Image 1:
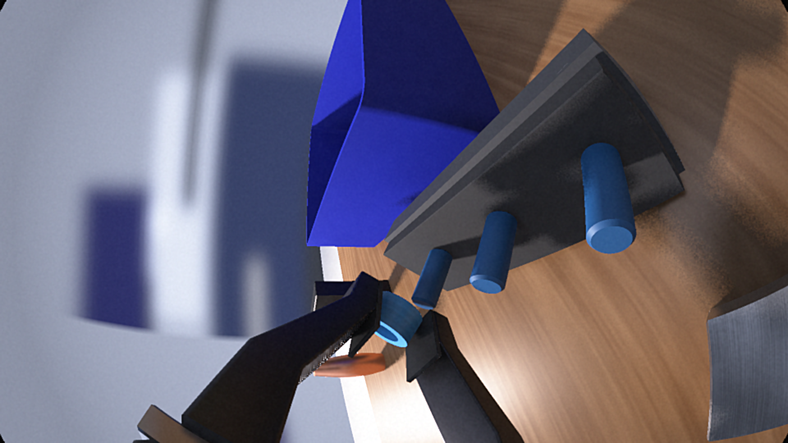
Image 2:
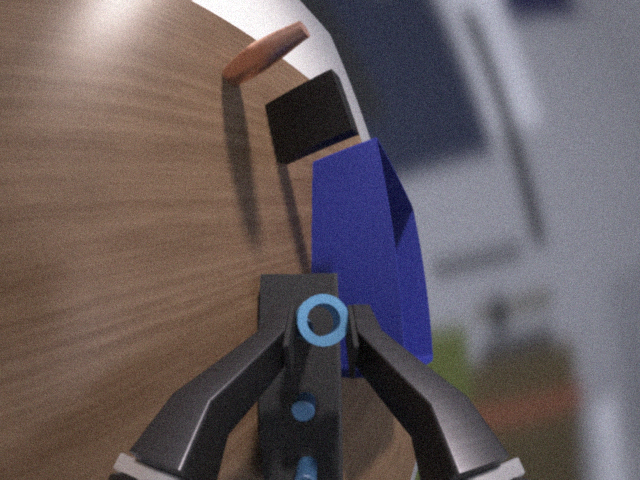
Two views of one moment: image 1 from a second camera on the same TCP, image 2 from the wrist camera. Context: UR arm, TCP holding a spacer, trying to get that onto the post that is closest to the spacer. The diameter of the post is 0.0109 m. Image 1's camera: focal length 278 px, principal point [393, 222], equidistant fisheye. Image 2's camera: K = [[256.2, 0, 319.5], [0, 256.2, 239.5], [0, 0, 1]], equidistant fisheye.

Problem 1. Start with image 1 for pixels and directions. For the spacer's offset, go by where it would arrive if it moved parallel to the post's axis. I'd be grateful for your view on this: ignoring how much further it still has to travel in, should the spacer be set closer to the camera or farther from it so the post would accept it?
farther
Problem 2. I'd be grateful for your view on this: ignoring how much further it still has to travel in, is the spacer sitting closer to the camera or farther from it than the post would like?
closer
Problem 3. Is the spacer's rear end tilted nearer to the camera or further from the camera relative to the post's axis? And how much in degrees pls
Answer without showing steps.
Nearer, 6°
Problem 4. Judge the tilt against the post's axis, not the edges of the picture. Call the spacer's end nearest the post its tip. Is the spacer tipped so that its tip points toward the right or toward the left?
Its tip points toward the right.
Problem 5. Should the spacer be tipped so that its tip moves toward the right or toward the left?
Its tip should move toward the left.
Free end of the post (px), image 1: [422, 304]
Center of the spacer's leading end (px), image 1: [399, 307]
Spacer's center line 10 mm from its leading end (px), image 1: [386, 327]
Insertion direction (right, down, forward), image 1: [0.38, -0.77, 0.51]
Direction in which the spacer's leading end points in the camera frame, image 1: [0.52, -0.64, 0.56]
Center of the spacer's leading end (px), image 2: [318, 321]
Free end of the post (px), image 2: [301, 327]
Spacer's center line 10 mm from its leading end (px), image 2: [322, 320]
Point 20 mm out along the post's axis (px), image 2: [297, 324]
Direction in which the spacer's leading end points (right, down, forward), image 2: [-0.19, 0.35, 0.92]
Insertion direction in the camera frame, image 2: [0.00, 0.40, 0.92]
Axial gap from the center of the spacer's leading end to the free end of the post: 4.8 mm
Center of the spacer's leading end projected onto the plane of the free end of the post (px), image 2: [318, 322]
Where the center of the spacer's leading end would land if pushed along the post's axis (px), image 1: [404, 297]
